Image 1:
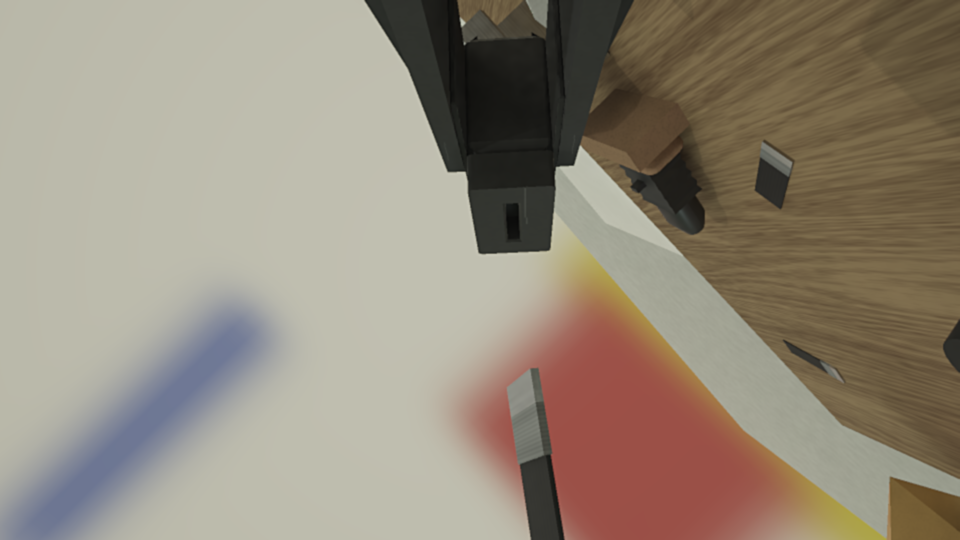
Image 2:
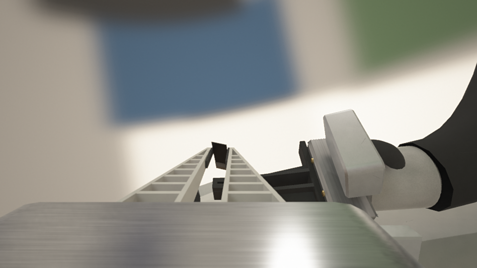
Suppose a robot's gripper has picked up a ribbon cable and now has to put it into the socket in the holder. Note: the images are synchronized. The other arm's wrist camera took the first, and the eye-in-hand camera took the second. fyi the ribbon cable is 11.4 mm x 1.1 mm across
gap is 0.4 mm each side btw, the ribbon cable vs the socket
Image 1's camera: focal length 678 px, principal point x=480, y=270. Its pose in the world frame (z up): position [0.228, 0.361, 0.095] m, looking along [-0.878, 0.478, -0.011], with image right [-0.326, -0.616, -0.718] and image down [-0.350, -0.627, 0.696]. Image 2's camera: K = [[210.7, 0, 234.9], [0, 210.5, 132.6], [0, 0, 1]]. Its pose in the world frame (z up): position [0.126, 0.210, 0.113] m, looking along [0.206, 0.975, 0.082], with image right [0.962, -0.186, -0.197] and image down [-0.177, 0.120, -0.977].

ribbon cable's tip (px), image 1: x=521, y=378
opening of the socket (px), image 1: x=513, y=223
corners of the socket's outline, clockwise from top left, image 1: x=505, y=204, x=519, y=203, x=520, y=241, x=507, y=241
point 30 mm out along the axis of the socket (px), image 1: x=523, y=449
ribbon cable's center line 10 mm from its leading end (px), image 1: x=534, y=459
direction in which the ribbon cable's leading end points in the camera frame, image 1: [-0.13, -0.93, 0.33]
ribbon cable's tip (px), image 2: x=222, y=169
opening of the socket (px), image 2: x=224, y=182
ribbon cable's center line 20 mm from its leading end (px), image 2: x=220, y=156
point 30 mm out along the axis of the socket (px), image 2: x=222, y=162
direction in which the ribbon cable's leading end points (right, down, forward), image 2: [0.03, 0.63, 0.78]
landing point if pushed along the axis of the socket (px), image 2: x=223, y=182
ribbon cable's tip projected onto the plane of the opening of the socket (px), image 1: x=514, y=223
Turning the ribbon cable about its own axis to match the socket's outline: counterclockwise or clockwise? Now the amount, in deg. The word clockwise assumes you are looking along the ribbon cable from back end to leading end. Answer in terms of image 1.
16° counterclockwise
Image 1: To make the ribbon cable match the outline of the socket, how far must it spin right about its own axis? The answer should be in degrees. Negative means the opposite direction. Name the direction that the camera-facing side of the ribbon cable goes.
-16
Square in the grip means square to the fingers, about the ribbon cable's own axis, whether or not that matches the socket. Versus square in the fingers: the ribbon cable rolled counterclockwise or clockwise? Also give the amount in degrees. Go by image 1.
15° clockwise
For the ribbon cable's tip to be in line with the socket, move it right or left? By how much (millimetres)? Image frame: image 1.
0.2 mm left
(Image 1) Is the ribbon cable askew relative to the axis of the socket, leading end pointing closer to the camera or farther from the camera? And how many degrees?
1° closer
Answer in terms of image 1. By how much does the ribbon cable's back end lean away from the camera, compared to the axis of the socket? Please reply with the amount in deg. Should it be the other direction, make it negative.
1
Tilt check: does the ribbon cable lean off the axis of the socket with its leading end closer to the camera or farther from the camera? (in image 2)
farther
